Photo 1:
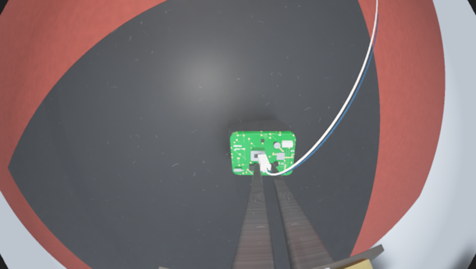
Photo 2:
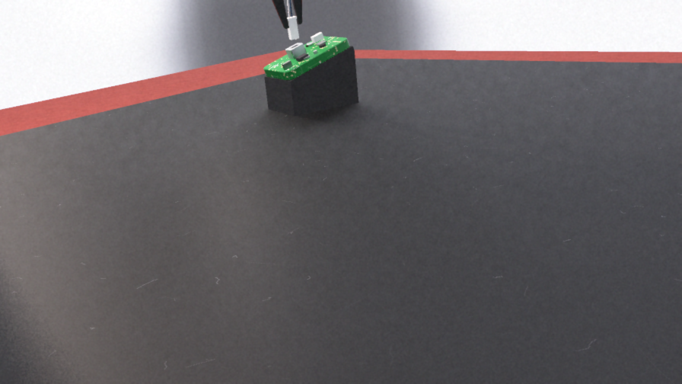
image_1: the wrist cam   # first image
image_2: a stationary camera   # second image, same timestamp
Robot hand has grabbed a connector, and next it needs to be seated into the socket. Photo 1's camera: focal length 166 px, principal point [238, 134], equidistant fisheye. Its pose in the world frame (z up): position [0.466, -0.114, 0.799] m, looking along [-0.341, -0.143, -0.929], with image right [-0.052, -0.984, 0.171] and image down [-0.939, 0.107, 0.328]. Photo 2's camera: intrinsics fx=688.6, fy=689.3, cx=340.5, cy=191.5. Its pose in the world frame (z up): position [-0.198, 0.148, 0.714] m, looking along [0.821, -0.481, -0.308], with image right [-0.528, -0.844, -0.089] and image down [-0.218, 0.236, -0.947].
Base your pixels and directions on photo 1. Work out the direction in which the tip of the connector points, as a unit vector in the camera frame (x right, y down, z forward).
[-0.07, -0.42, 0.91]

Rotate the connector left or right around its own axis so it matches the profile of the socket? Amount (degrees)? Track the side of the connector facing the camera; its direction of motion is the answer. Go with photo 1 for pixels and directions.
Hard to tell from this view: probably between 25° left and 10° right. I'd look again from closer, or from another side.

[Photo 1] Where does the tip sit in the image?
[261, 156]

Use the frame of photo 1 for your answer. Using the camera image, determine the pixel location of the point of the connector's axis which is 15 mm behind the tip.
[264, 164]

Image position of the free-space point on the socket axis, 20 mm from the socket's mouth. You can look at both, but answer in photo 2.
[286, 26]

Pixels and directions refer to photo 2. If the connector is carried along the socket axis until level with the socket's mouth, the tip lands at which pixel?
[296, 44]

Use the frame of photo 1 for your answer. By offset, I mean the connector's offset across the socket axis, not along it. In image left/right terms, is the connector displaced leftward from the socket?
No

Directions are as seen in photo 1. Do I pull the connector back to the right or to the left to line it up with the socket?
left

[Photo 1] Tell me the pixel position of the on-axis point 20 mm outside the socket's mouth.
[257, 165]

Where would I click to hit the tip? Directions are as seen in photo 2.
[294, 38]

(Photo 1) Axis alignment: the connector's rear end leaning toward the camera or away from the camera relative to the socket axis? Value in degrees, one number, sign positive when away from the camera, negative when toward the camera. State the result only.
5

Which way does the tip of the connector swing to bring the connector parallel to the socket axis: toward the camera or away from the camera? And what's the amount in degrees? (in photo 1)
away, 5°

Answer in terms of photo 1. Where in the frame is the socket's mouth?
[257, 155]

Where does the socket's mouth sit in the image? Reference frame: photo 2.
[294, 46]

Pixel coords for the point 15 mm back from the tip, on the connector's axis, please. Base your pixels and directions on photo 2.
[291, 22]

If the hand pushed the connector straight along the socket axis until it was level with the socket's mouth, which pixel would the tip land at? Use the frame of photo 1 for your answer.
[261, 154]

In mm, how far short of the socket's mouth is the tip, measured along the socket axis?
5.6 mm

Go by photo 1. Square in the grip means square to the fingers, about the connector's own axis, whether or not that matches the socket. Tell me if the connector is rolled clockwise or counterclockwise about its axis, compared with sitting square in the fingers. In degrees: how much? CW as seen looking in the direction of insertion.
Hard to tell from this view: probably between 29° clockwise and 7° counterclockwise. A closer look or another angle would help.

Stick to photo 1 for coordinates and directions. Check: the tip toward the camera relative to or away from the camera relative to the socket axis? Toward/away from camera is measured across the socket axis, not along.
toward

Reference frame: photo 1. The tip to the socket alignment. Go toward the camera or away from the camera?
away

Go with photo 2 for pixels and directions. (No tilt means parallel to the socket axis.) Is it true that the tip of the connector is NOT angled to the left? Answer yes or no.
no

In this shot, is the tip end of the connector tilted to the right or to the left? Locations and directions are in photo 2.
It's tilted to the left.
